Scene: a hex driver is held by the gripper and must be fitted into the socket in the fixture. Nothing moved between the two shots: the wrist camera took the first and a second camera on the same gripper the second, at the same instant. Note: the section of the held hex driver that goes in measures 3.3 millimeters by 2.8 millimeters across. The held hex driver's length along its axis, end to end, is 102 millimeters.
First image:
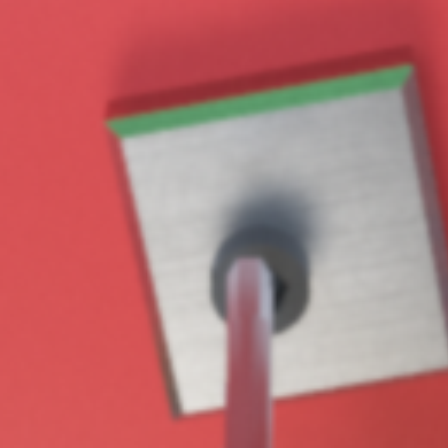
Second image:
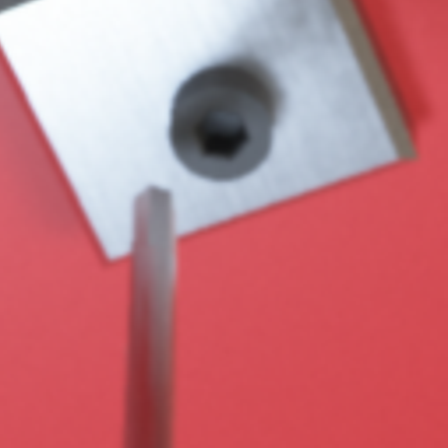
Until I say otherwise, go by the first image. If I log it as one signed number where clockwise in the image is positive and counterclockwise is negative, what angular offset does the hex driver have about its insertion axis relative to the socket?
11°
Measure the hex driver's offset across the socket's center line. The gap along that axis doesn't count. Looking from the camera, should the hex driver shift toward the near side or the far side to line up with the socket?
Far side
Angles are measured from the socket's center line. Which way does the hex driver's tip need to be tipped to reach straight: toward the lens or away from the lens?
Away from the lens, by 3°.
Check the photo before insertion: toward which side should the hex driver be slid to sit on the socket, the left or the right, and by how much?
The right, 1 mm
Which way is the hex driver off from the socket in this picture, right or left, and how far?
Left, 1 mm
